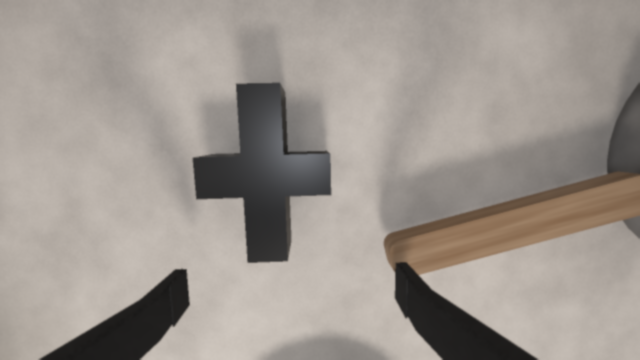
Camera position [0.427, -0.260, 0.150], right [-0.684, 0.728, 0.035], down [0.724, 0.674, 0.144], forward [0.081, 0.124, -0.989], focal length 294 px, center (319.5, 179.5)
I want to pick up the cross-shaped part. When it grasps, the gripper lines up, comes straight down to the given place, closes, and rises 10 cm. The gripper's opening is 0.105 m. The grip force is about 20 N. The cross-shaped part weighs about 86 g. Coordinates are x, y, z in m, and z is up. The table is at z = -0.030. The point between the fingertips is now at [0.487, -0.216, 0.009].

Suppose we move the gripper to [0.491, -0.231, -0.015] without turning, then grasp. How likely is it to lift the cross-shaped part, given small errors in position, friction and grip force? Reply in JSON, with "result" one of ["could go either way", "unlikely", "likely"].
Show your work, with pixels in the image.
Open fingertips: [180, 253] and [360, 248]
Their height above the table: 0.015 m
Way in: clear.
The fingers overlap it by 0.017 m from their tips.
Width at the pads: 0.021 m
Once gripped, the pads press on it head-on.
Weight: about 86 g
Center of mass: [267, 172], 0.043 m horizontally from the middle of where it's gripped
The pads can hold that.
Answer: {"result": "likely"}
